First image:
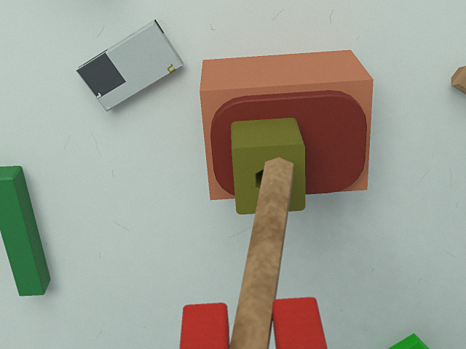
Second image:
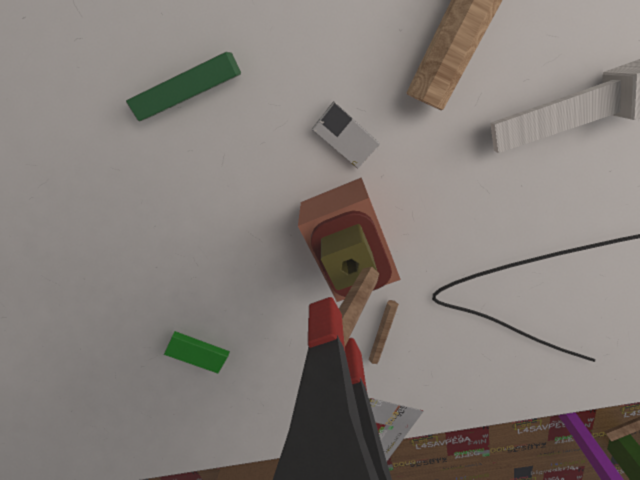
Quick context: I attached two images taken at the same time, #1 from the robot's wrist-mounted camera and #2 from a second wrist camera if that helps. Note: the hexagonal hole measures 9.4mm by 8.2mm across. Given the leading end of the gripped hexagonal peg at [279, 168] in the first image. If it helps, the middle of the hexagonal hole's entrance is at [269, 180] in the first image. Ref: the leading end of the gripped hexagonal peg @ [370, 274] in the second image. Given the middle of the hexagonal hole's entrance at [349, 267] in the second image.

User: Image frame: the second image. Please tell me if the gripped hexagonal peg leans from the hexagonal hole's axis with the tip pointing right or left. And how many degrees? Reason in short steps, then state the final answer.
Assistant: Tip at [370, 274]
30 mm back along its center line: [351, 308]
If it were straight, that would be at [379, 315]
The difference has a component of 26.2 px left
At about 2.48 px/mm, that's 26.2 / 2.48 = 10.6 mm
Its back end leans asin(10.6 / 30) = 21° that way, so its tip points right
Answer: right, 21°

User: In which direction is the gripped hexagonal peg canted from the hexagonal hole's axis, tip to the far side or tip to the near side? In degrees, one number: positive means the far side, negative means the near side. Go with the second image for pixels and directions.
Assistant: 9
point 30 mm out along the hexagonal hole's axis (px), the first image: [278, 235]
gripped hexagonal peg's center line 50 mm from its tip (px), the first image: [252, 328]
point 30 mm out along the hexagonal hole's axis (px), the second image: [355, 304]
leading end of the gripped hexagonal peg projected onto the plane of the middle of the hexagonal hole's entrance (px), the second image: [367, 264]
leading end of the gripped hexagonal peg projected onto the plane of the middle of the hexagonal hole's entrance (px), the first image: [276, 154]
